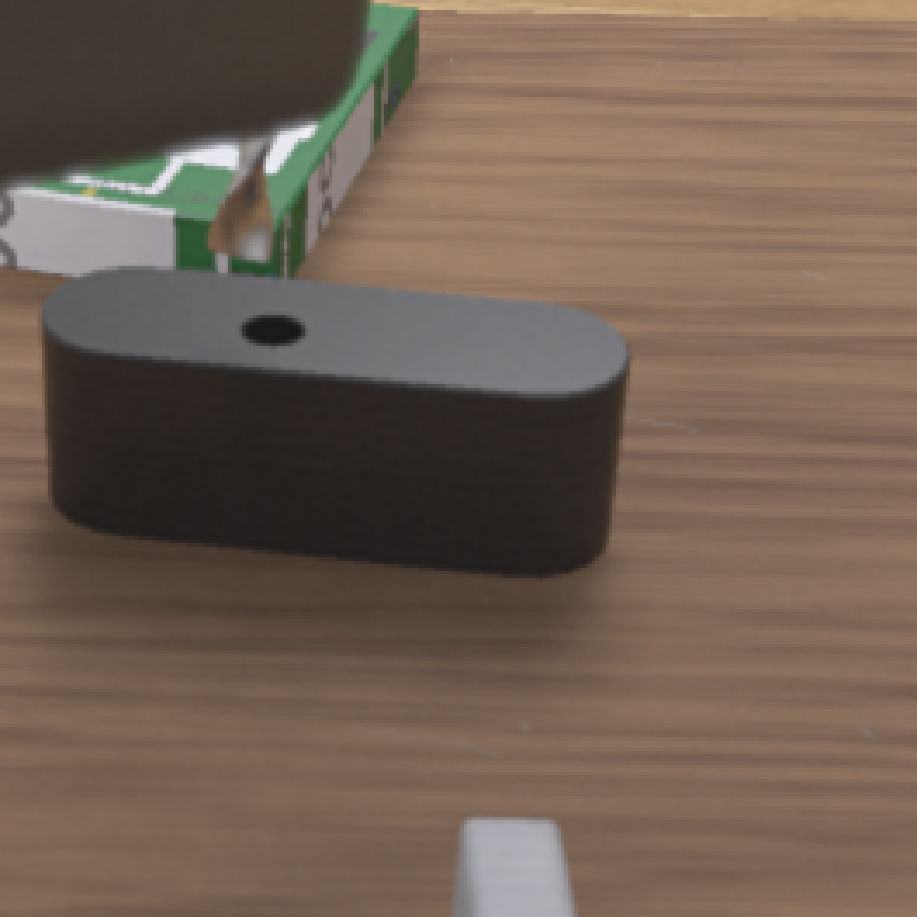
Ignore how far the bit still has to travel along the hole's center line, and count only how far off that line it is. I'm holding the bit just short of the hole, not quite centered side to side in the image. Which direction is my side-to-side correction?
Rightward.
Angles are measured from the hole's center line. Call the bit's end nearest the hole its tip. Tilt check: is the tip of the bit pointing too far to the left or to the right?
left
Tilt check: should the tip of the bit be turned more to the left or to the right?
right
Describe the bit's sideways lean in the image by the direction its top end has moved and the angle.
Right, 8°
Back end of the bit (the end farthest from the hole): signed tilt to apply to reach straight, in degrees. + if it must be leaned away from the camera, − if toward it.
-13°
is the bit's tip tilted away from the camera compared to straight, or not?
no
